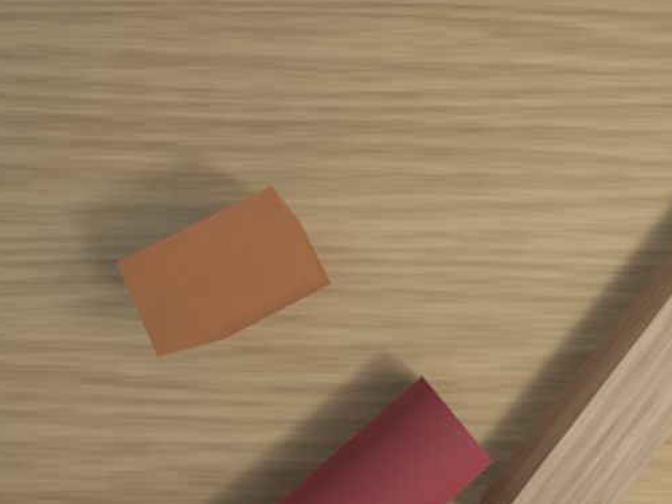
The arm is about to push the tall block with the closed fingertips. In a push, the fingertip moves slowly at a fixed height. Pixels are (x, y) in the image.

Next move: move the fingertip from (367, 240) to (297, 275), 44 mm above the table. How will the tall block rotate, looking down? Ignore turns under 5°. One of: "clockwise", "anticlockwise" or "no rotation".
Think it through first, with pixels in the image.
In the image, it goes mostly left.
The center of mass is at (243, 275). Projected to the push's height, it's at (235, 273).
The push's line passes below the center of mass.
Pushing left, below the center of mass, turns it clockwise.
Answer: clockwise
